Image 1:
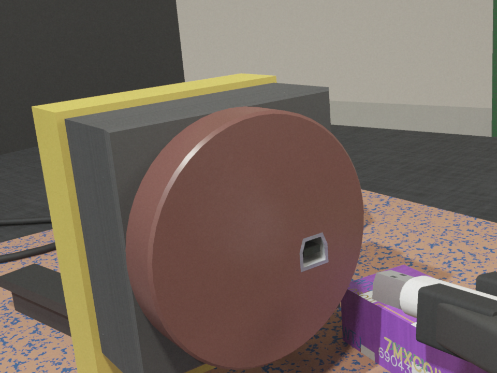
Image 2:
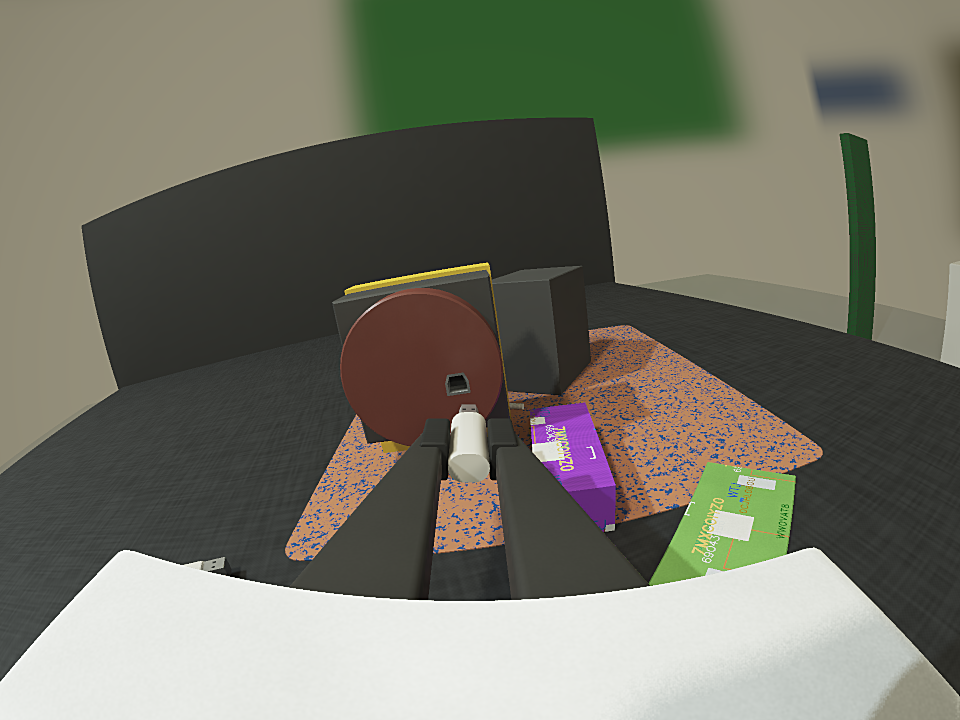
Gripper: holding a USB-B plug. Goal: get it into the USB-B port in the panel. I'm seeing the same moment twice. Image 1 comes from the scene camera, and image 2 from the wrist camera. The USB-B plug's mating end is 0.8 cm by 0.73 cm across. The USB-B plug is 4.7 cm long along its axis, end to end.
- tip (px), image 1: (382, 283)
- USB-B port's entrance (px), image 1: (313, 251)
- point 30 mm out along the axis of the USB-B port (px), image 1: (386, 279)
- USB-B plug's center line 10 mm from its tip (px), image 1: (409, 293)
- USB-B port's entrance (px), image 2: (457, 384)
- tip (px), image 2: (468, 412)
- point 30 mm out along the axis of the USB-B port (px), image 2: (455, 410)
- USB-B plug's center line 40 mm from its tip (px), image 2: (468, 457)
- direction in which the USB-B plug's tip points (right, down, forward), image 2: [-0.03, -0.23, 0.97]
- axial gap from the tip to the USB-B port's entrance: 23.9 mm
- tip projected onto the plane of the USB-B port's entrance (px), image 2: (468, 391)
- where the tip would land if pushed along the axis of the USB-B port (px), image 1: (325, 261)

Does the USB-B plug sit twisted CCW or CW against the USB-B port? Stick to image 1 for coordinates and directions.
It sits twisted 9° CW.

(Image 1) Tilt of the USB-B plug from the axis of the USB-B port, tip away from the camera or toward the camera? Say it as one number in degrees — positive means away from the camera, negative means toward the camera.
2

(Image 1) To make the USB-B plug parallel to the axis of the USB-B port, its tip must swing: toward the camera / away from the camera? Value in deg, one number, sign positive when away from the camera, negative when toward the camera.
-2

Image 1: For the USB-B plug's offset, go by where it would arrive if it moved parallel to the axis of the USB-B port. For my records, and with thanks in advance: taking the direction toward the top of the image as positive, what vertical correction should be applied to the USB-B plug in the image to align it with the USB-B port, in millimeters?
+1.4 mm

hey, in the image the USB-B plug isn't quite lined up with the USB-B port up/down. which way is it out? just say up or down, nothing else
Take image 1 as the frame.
down

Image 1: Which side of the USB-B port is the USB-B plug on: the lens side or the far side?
the far side

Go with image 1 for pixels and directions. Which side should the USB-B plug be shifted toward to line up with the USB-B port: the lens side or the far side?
the lens side
